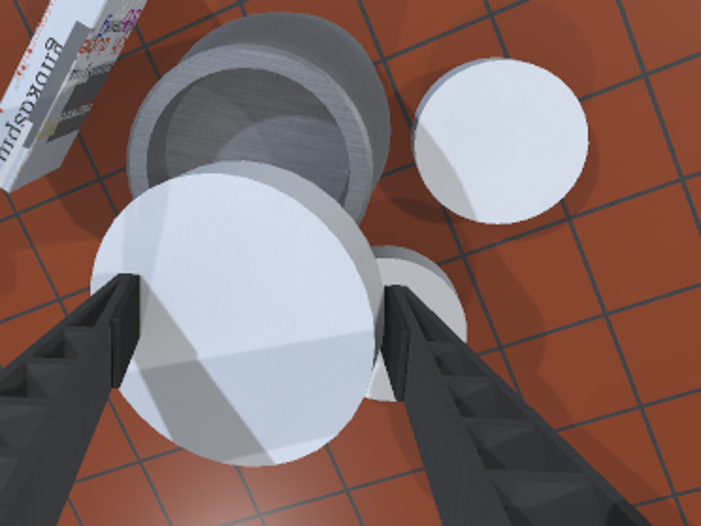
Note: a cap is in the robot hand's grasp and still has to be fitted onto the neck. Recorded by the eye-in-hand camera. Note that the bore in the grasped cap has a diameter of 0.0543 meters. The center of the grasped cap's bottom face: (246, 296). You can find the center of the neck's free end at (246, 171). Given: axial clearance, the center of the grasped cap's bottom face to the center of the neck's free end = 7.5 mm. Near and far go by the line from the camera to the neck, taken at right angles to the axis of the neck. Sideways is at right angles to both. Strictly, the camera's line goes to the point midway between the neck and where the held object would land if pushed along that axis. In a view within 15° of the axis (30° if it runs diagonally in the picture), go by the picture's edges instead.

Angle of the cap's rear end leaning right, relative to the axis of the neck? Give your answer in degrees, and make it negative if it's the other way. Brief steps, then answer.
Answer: Leading end at (246, 296)
10 mm back along its center line: (228, 315)
If it were straight, that would be at (238, 318)
The difference has a component of 10.1 px left
At about 5.25 px/mm, that's 10.1 / 5.25 = 1.9 mm
Its rear end leans asin(1.9 / 10) = 11° that way, so its leading end points right
=> -11
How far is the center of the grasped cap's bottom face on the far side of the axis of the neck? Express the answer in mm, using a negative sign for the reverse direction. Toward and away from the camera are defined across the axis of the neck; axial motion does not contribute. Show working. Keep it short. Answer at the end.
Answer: Leading end at (246, 296), neck at (246, 171)
Gap along the axis ≈ 7.5 mm
Pushed straight on, it lands at (252, 281)
Its miss has a component of 96.8 px away from the camera
Scale that way ≈ 4.42 px/mm
Offset = 96.8 / 4.42 = 21.9 mm
=> 21.9
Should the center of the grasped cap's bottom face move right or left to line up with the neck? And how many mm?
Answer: left, 11.4 mm
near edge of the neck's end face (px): (297, 61)
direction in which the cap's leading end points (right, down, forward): [0.32, -0.14, 0.94]
